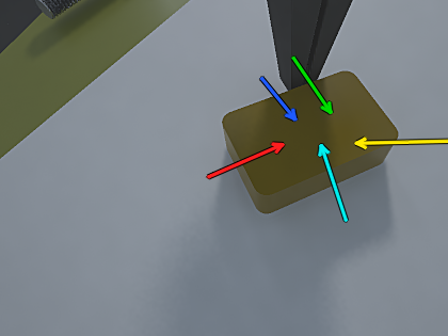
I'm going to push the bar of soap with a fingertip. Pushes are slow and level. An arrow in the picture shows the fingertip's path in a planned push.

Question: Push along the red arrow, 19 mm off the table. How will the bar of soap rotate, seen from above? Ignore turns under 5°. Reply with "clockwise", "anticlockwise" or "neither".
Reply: neither
